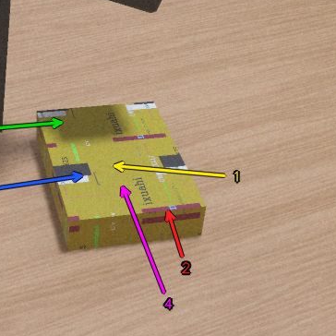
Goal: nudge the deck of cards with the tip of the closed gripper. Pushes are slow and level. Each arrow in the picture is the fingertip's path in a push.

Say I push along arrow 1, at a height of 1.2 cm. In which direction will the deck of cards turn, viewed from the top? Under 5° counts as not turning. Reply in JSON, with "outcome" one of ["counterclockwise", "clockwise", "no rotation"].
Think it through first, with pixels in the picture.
The push goes from (224, 175) to (115, 165).
In the picture, it goes mostly left.
The center of mass is at (114, 169).
The push's line passes through the center of mass.
Pushing left, through the center of mass, slides it with almost no turn.
Answer: {"outcome": "no rotation"}
